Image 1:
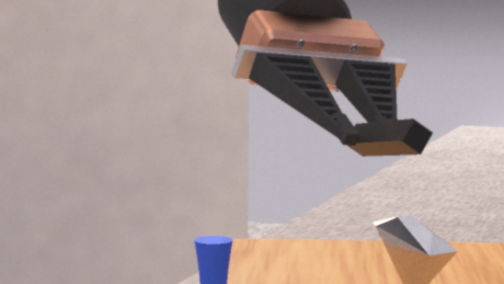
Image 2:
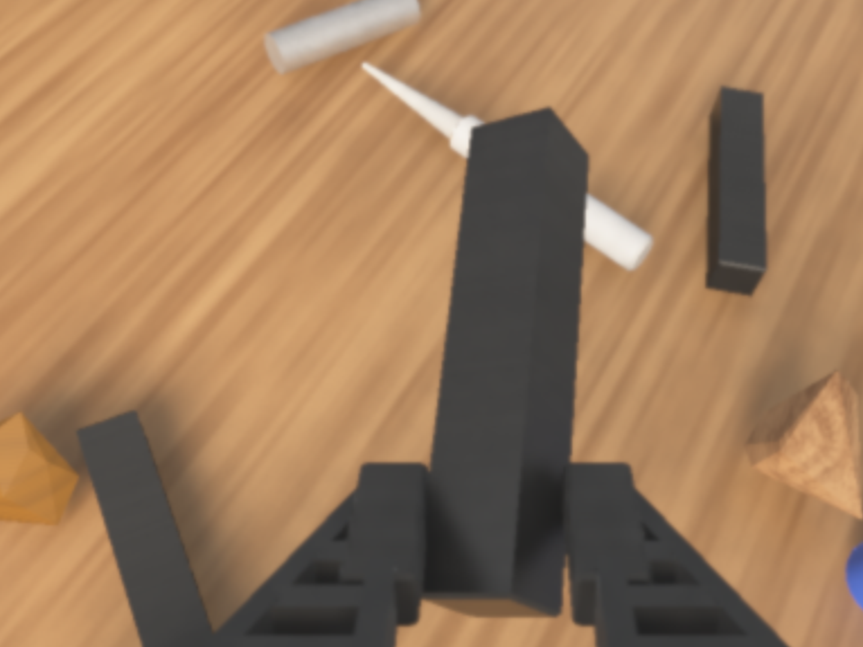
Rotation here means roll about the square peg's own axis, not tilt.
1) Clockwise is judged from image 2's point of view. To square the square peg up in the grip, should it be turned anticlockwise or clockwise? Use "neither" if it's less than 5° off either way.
clockwise
